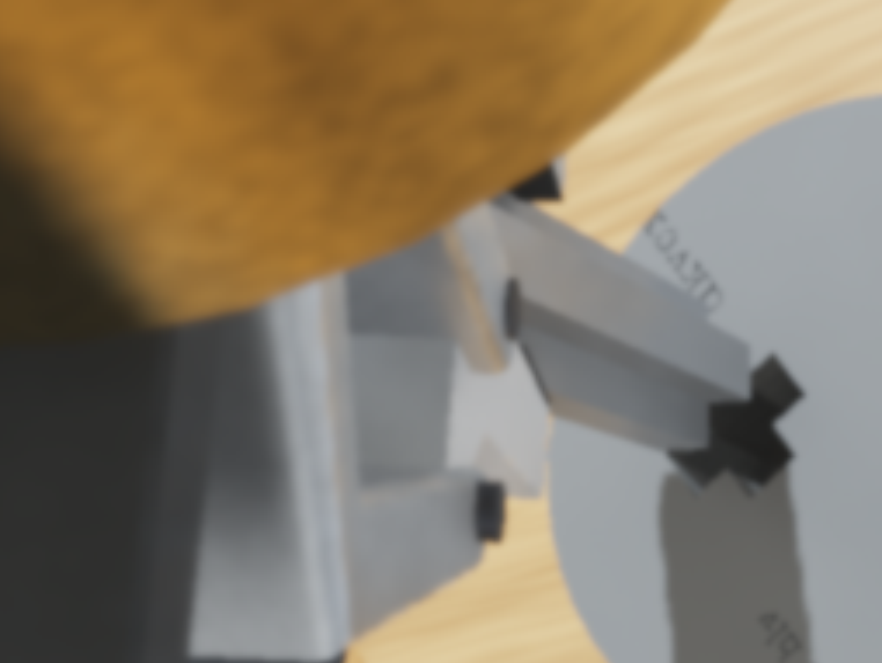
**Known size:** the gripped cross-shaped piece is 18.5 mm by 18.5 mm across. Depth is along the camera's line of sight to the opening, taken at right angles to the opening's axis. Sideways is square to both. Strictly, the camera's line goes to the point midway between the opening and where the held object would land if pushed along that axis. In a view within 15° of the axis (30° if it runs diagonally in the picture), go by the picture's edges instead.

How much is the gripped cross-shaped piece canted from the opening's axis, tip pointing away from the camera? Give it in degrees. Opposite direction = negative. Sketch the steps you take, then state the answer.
If it were straight, the gripped cross-shaped piece would be seen about 36° from end-on
It's seen about 26° from end-on
Its back end leans 36 - 26 = 10° towards the camera, so its tip points away from the camera
So: 10

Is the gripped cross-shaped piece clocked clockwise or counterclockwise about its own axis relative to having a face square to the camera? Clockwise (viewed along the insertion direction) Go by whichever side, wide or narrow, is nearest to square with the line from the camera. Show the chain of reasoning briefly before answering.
Across its tip, its midline runs from (682, 305) to (683, 449)
Square to the camera, that would run from (711, 309) to (654, 443)
So it's rolled about 26° counterclockwise
So: Counterclockwise

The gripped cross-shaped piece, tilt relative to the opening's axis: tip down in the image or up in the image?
Up

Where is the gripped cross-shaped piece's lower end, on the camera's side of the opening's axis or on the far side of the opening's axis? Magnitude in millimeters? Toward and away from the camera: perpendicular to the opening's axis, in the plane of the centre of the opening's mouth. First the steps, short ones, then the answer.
Tip at (683, 377), opening at (734, 424)
Gap along the axis ≈ 8.8 mm
Pushed straight in, it lands at (716, 398)
Its miss has a component of 28.7 px away from the camera
Scale that way ≈ 6.3 px/mm
Offset = 28.7 / 6.3 = 4.6 mm
So: Far side, 4.6 mm

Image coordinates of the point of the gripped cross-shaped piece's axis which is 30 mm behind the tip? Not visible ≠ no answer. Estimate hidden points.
(573, 328)

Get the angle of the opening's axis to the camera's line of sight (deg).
34 degrees

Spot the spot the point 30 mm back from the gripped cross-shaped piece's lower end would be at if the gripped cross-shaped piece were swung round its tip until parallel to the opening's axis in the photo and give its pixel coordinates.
(548, 291)
